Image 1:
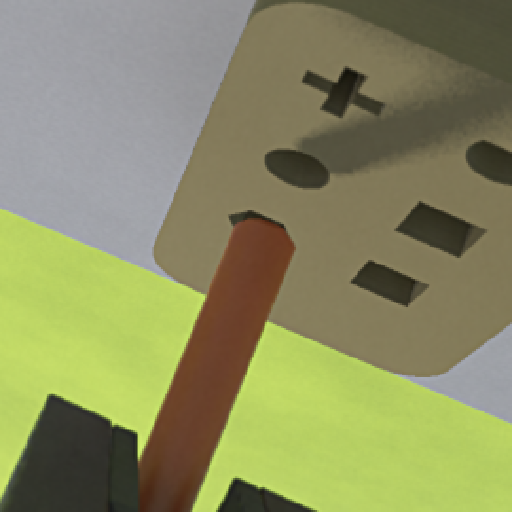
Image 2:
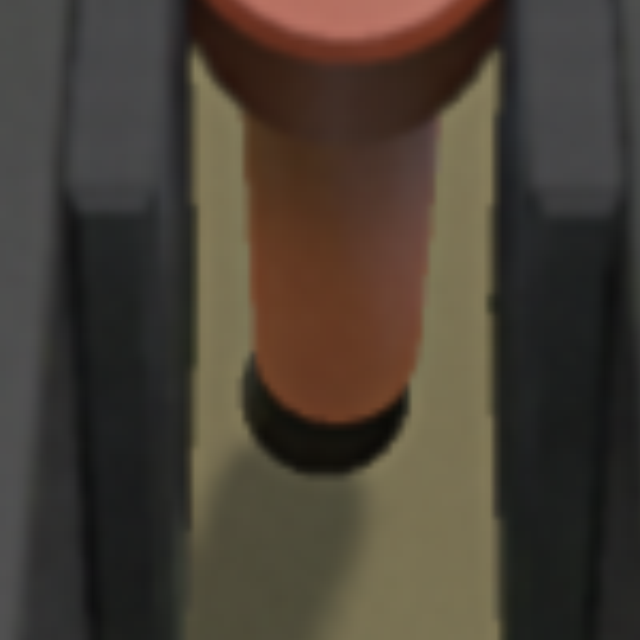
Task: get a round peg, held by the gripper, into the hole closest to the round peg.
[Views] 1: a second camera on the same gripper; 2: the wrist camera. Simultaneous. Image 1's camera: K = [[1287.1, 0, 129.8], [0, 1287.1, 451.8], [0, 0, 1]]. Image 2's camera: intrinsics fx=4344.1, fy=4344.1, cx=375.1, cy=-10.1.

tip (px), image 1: (267, 232)
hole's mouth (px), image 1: (297, 169)
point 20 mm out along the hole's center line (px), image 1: (226, 350)
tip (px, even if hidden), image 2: (336, 344)
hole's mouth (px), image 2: (325, 393)
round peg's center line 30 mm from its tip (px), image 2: (341, 104)
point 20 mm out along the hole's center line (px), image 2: (323, 271)
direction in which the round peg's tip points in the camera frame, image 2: [-0.01, 0.33, 0.95]
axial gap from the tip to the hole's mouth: 7 mm
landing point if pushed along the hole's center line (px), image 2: (336, 385)
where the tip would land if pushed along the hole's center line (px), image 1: (291, 168)
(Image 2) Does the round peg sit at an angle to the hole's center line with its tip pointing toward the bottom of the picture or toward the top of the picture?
down
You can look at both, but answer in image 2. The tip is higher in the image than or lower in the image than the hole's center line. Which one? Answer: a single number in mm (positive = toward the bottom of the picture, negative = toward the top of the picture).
0
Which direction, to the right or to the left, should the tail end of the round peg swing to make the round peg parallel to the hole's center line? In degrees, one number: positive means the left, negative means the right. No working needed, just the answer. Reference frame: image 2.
0
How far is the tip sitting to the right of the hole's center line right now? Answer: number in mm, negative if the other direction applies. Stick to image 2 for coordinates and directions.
0
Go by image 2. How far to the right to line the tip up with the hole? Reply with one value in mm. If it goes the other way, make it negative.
0
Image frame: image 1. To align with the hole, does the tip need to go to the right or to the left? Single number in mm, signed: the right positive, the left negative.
0
